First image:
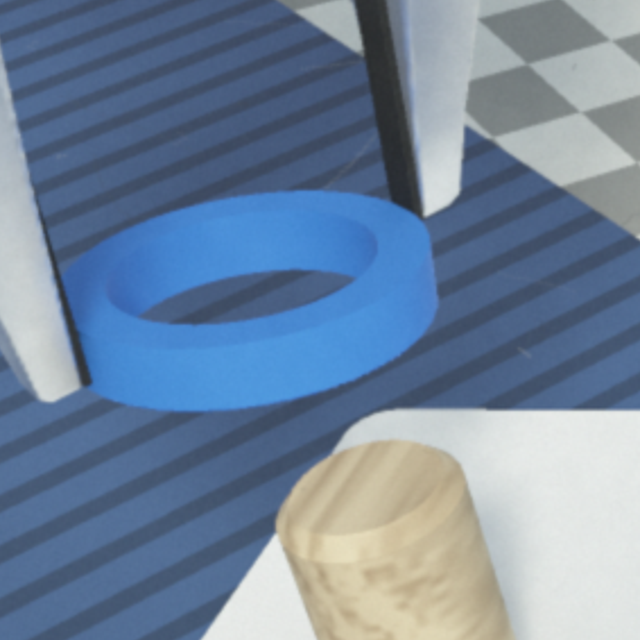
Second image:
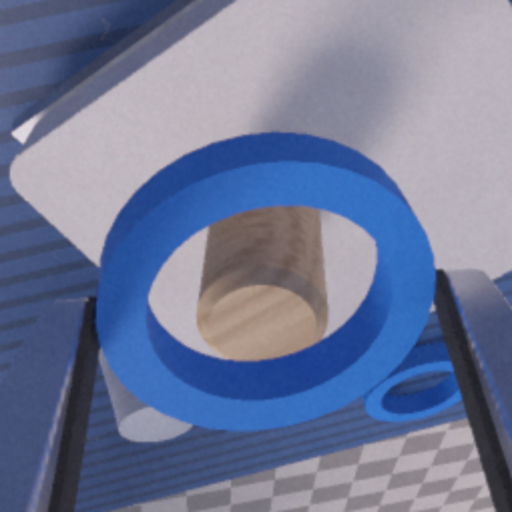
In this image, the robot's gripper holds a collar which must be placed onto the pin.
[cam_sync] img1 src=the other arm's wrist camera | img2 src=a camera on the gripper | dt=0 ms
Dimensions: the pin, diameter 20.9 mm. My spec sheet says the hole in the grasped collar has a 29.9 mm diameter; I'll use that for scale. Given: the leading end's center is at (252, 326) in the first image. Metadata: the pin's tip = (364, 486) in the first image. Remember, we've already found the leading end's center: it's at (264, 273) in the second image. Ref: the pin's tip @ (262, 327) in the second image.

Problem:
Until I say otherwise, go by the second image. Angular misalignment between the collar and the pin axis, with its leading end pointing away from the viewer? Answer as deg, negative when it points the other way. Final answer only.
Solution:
1

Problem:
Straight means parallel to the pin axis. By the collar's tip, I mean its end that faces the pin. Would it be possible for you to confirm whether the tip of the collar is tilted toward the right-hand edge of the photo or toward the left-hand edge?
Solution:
It is tilted toward the left-hand edge.

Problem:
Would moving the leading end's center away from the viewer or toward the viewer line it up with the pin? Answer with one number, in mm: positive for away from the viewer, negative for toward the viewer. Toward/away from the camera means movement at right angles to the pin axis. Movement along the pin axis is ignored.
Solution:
20.3

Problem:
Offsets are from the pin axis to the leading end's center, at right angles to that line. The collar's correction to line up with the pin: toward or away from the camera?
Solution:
Away
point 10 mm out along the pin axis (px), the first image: (337, 408)
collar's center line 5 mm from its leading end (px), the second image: (270, 298)
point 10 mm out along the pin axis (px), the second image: (261, 375)
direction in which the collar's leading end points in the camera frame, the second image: [-0.20, -0.49, 0.85]
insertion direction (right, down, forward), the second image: [-0.03, -0.51, 0.86]
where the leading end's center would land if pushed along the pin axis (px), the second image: (265, 219)
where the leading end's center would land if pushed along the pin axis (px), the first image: (284, 416)
